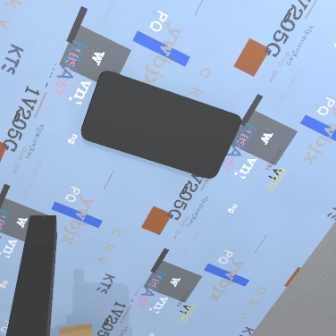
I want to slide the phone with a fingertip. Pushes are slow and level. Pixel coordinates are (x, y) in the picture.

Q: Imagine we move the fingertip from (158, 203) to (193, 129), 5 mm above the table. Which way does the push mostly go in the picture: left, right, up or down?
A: up

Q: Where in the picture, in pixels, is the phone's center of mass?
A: (160, 126)

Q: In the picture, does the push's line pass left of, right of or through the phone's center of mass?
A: Right of it

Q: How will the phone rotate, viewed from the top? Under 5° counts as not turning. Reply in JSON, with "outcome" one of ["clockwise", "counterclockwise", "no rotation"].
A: {"outcome": "counterclockwise"}
